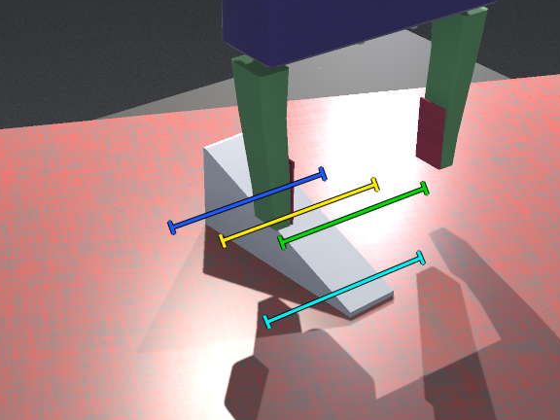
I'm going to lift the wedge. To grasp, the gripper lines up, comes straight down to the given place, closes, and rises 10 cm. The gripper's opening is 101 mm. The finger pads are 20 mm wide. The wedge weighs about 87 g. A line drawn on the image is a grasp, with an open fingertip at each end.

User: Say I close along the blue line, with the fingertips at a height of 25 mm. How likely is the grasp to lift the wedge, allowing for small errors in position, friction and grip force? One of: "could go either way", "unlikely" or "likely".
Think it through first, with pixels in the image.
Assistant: Open fingertips: (171, 227) and (322, 173)
Way in: clear.
The fingers overlap it by 18 mm from their tips.
Width at the pads: 33 mm
Once gripped, the pads press on it about 5° from head-on.
Weight: about 87 g
Center of mass: (274, 218), 14 mm horizontally from the middle of where it's gripped
The pads can hold that.
Answer: likely
